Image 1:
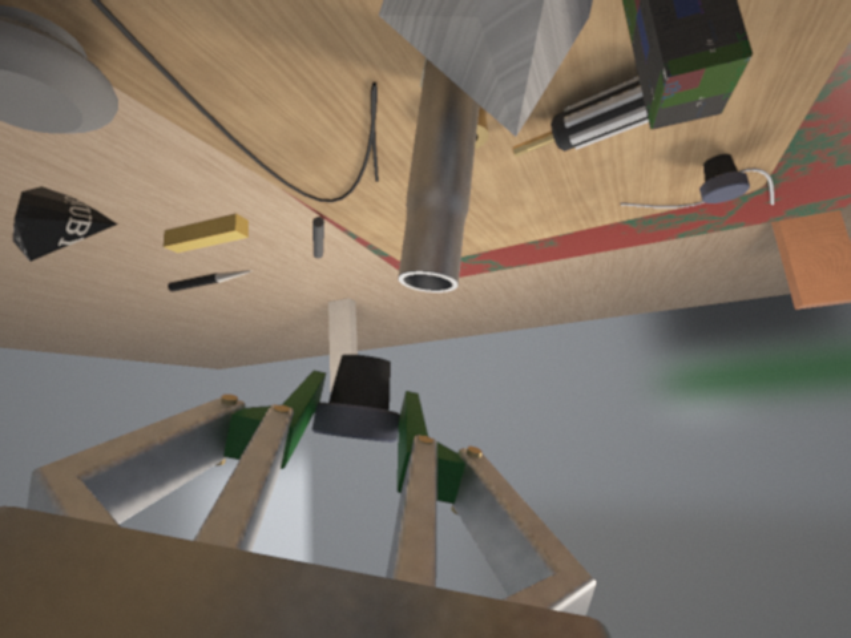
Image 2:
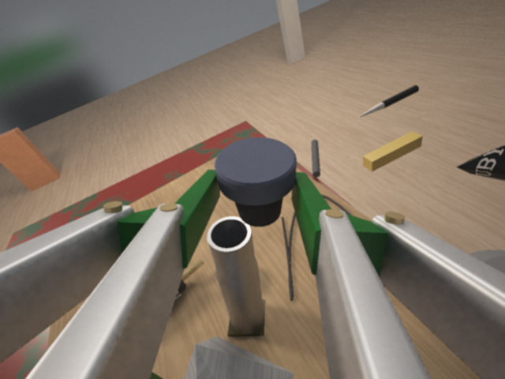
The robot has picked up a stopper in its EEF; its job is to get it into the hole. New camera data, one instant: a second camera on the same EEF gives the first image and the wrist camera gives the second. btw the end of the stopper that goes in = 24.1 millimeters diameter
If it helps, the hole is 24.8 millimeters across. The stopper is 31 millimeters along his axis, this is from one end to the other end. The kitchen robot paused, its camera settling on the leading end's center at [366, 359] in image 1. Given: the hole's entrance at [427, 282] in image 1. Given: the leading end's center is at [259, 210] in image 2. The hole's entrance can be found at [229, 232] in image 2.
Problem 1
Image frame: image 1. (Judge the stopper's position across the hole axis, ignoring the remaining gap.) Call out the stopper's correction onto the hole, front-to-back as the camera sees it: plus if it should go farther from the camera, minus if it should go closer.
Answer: +24 mm
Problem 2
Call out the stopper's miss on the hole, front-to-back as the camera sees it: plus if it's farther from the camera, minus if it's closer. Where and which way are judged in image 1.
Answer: -24 mm
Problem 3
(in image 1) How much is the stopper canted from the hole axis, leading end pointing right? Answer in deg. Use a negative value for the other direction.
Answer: 0.1
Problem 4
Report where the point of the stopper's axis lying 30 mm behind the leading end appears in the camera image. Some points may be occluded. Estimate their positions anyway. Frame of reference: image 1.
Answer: [354, 433]
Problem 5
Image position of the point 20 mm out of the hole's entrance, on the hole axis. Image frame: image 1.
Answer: [423, 321]
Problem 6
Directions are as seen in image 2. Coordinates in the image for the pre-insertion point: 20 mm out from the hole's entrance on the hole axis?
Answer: [224, 212]
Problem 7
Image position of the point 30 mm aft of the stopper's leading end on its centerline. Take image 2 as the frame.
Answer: [255, 160]
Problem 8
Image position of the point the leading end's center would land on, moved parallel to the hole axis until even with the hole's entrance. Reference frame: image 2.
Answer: [264, 262]
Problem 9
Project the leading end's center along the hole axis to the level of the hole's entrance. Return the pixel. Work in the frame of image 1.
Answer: [381, 258]
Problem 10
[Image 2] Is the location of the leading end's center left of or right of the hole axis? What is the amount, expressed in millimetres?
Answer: right, 19 mm
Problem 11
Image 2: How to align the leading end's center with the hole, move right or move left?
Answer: left
